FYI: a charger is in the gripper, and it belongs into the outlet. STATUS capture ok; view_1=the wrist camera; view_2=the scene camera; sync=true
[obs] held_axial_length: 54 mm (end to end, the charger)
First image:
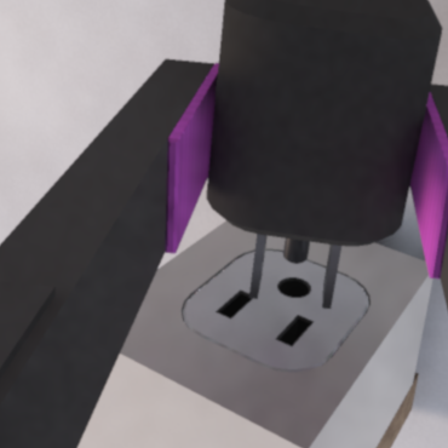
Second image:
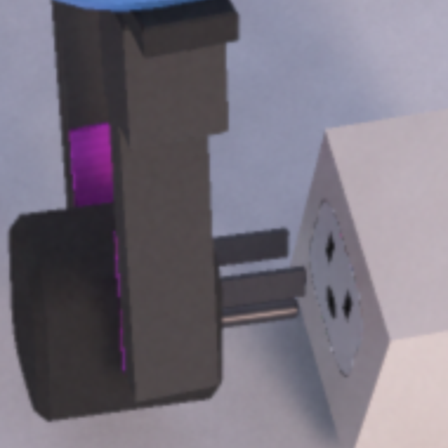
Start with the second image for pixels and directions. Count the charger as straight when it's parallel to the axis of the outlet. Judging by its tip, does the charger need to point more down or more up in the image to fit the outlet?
up
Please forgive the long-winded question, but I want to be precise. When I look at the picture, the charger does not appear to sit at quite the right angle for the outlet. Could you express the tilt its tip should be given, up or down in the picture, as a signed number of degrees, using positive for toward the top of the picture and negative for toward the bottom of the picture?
+2°
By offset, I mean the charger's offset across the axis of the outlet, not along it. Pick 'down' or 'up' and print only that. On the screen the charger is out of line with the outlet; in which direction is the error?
up
